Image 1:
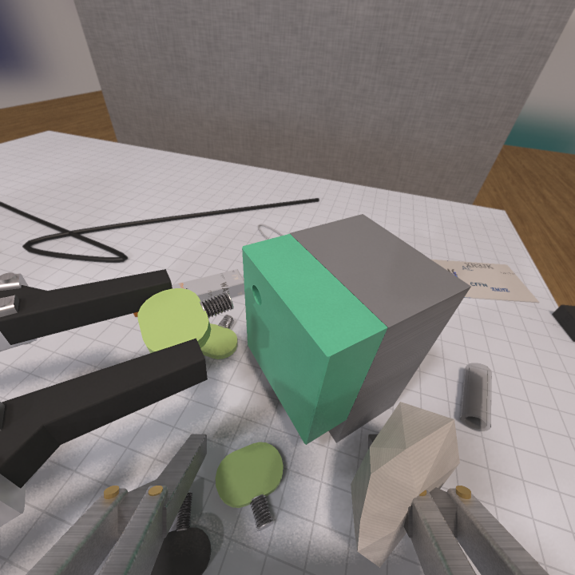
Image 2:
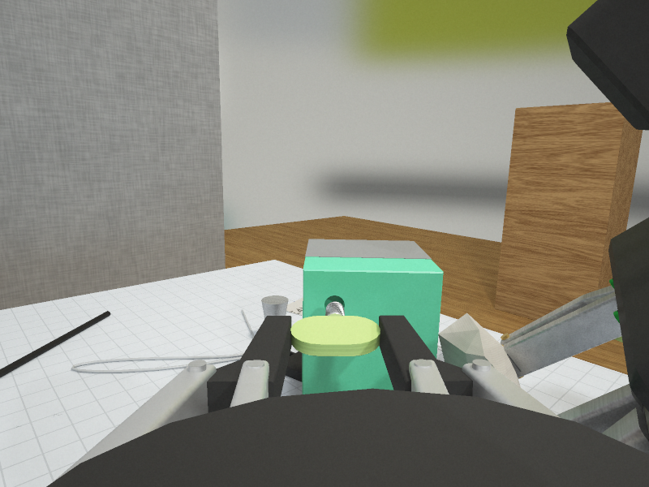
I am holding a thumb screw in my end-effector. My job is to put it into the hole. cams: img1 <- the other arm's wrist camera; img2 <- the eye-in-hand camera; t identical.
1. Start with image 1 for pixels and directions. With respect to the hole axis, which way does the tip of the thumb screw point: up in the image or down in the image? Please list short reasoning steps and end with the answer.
Tip at (230, 300)
30 mm back along its center line: (153, 329)
If it were straight, that would be at (152, 326)
The difference has a component of 3.0 px down in the image
At about 2.73 px/mm, that's 3.0 / 2.73 = 1.1 mm
Its rear end leans asin(1.1 / 30) = 2° that way, so its tip points up in the image
Answer: Up

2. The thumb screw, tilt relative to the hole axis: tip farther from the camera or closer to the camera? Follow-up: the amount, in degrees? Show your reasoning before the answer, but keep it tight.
If it were straight, the thumb screw would be seen about 77° from end-on
It's seen about 80° from end-on
Its rear end leans 80 - 77 = 3° farther from the camera, so its tip points closer to the camera
Answer: Closer, 3°

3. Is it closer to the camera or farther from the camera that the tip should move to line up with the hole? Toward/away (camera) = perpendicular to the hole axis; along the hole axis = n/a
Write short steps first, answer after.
Image 1: tip at (230, 300), hole at (256, 295)
Image 2: tip at (335, 309), hole at (334, 305)
Let g be the gap along the axis, d the offset away from image 1's camera, and s the offset downward in image 1
s ≈ -1.7 mm
In image 1 it looks 10.9 mm out along the axis: 0.95 g + 0.31 d = 10.9
In image 2 it looks 0.1 mm across the axis (right is positive): -0.74 d + 0.67 s = 0.1
Solving: g = 12.0 mm, d = -1.7 mm
Answer: Farther
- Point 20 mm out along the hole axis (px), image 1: (211, 310)
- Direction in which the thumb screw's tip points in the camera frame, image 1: [0.87, -0.34, 0.36]
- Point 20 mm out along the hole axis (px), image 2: (335, 322)
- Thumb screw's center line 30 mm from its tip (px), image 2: (335, 345)
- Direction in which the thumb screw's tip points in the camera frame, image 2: [0.02, -0.27, 0.96]
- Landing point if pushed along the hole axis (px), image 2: (334, 300)
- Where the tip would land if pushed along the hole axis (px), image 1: (256, 291)

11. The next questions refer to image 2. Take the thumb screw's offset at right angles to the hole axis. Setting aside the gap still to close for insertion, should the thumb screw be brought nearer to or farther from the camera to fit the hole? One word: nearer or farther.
farther

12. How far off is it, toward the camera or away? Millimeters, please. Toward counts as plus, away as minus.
+2.3 mm

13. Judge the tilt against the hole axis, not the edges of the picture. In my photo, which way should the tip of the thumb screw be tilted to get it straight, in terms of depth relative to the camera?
Away from the camera

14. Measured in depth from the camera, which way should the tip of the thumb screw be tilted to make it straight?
Away from the camera
